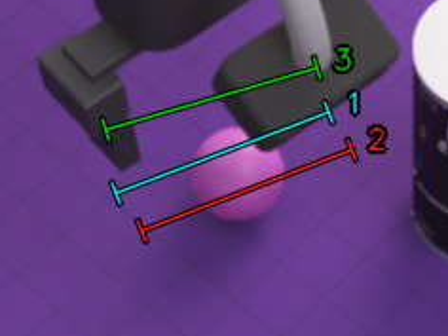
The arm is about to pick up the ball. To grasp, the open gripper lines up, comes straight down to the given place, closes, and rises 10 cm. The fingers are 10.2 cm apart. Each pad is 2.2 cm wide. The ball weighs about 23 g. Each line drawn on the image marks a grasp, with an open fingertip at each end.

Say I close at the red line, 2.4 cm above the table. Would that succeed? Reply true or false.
true
